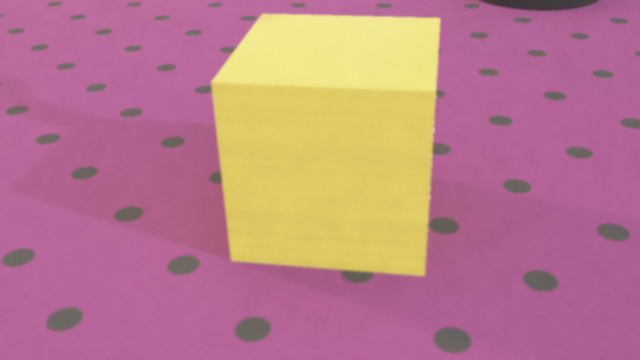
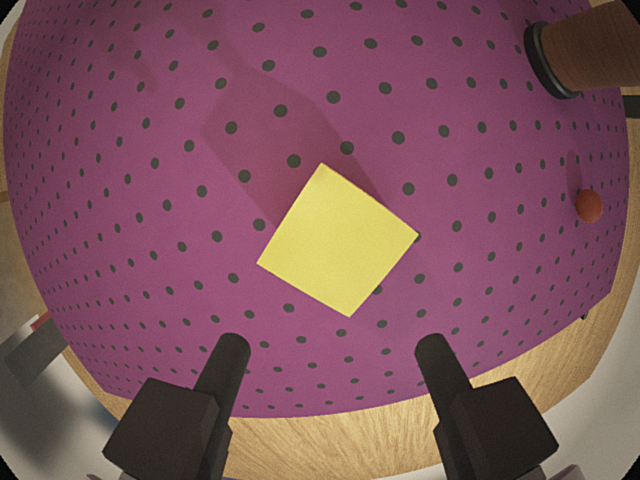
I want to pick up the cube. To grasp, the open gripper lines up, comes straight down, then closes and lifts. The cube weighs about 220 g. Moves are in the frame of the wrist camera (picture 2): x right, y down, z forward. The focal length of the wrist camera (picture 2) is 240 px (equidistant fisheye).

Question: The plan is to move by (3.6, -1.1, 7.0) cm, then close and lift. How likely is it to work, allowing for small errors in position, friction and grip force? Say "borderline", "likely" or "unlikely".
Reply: unlikely
